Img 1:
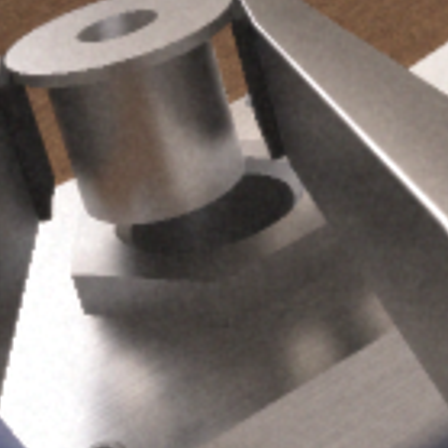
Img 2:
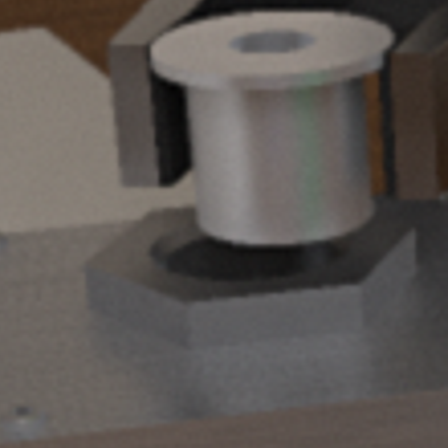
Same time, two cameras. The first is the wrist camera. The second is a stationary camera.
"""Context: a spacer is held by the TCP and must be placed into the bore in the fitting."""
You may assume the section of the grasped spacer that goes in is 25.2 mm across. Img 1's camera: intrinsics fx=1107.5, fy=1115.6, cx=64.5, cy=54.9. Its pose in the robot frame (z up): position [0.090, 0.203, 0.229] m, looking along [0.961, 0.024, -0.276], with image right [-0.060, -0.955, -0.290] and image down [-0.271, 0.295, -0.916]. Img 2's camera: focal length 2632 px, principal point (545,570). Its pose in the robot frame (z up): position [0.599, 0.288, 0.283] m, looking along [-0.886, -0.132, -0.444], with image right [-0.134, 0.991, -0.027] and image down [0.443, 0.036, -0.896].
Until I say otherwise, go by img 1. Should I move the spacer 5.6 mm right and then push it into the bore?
Yes. It's already straight, so go ahead.
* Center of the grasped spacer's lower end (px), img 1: (163,182)
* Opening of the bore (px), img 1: (208,202)
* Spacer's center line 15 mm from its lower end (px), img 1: (136,91)
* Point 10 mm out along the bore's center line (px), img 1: (190,142)
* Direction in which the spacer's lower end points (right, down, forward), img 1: [0.29, 0.92, 0.28]
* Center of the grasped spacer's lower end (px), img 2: (285,215)
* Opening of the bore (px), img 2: (251,245)
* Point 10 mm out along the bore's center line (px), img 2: (245,179)
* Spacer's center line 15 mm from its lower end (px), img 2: (277,114)
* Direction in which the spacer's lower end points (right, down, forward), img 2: [0.03, 0.90, 0.44]
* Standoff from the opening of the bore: 4.9 mm
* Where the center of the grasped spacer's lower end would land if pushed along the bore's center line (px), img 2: (287,247)
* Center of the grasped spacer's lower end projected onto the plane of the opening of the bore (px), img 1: (171,211)
